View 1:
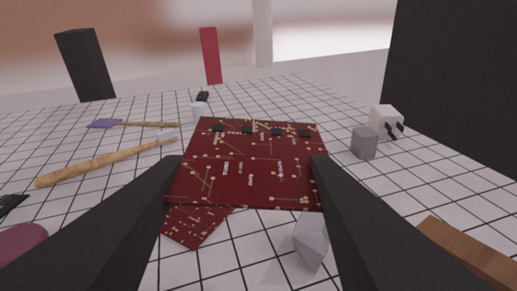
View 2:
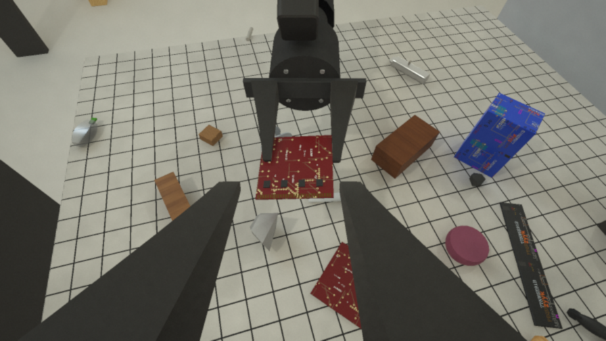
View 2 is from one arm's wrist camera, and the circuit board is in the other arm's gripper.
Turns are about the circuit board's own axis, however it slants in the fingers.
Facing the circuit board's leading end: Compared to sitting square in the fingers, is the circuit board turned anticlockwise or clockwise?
anticlockwise
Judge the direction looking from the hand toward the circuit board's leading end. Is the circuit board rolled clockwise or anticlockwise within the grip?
clockwise
